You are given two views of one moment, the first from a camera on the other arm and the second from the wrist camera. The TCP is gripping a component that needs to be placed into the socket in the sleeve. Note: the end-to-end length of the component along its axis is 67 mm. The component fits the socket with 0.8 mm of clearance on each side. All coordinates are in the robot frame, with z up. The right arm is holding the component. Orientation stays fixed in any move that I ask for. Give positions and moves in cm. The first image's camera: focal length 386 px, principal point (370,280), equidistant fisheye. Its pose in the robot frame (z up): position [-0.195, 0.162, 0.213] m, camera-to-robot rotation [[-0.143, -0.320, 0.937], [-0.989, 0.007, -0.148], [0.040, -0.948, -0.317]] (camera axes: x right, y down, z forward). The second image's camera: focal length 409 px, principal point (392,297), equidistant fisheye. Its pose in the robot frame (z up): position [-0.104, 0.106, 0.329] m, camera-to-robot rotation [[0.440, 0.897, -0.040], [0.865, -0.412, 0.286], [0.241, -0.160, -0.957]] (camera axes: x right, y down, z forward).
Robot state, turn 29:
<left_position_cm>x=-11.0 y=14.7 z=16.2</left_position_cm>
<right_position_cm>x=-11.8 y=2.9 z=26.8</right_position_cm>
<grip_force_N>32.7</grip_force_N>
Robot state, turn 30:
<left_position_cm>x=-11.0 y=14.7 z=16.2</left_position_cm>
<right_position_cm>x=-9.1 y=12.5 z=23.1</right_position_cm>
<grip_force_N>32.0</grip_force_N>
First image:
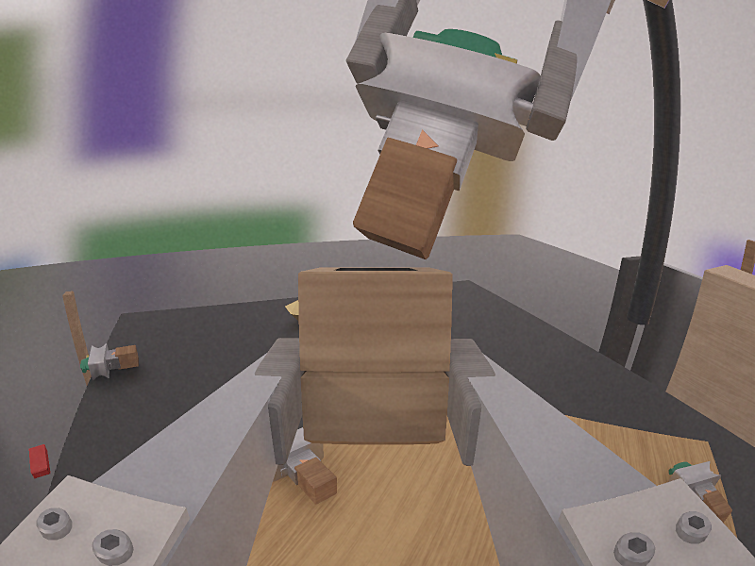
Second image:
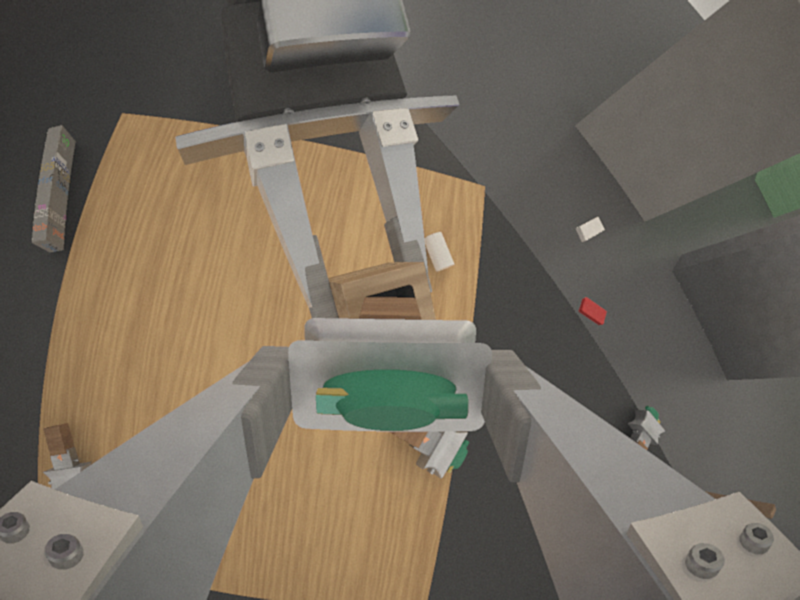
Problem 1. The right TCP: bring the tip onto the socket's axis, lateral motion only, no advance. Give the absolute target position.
x=-9.1 y=12.9 z=23.1
